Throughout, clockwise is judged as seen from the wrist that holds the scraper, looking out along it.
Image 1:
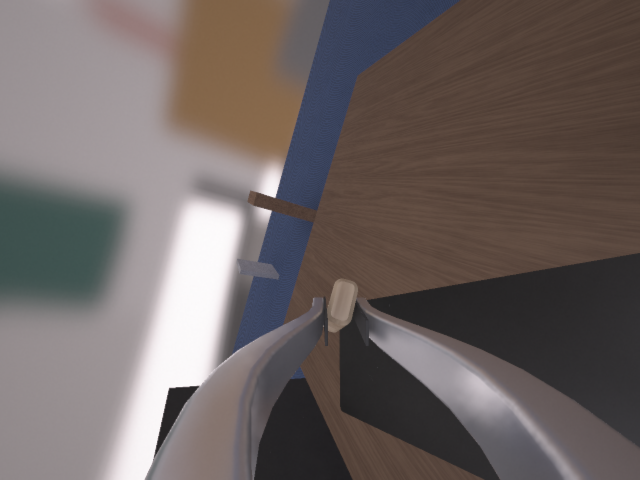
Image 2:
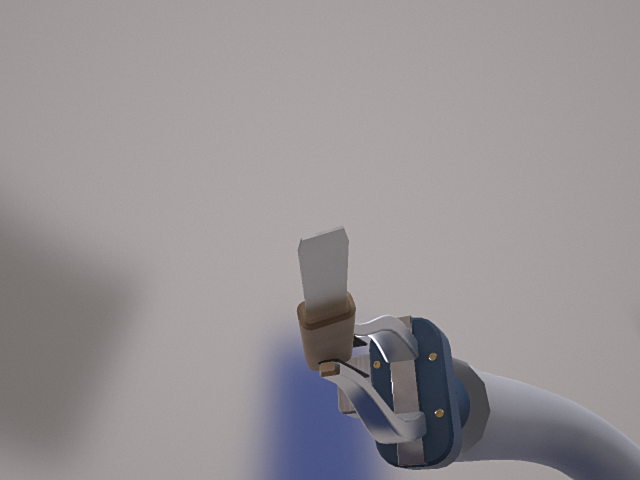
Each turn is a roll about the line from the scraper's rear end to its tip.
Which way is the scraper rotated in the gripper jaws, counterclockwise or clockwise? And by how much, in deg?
clockwise, 17°
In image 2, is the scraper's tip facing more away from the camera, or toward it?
toward
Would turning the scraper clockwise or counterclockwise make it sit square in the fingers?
counterclockwise
